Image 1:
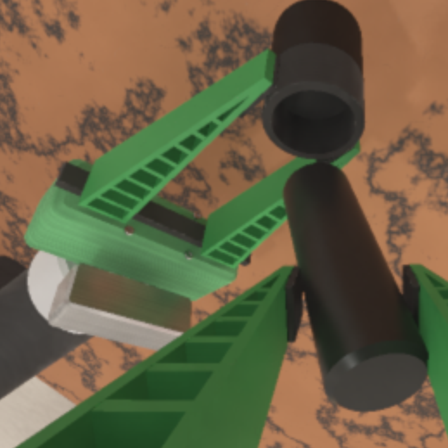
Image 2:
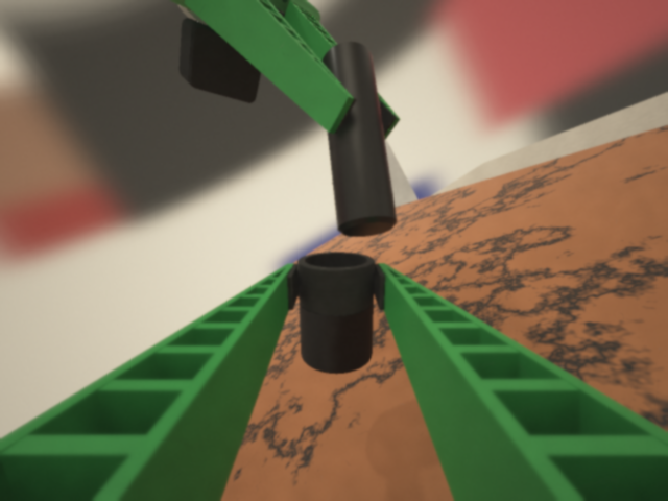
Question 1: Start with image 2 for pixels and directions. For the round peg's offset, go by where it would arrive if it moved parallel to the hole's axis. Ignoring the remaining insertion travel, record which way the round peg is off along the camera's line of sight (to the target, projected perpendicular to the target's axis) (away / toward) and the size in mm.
Toward, 11.6 mm

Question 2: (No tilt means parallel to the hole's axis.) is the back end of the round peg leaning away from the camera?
yes

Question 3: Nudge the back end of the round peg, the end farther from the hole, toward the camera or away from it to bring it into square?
Toward the camera

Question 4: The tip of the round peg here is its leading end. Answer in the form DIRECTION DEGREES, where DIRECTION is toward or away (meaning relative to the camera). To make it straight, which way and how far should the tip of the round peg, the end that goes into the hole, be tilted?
away 23

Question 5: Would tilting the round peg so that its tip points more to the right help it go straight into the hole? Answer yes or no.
no

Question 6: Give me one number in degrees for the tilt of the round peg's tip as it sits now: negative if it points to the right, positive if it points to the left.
-7°

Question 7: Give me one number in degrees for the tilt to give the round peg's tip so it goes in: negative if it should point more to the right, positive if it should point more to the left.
+7°

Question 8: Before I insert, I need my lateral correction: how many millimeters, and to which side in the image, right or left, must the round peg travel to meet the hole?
14.6 mm, left

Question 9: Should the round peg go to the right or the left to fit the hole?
It should go to the left.

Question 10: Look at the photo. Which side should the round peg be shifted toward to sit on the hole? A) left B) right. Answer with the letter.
A
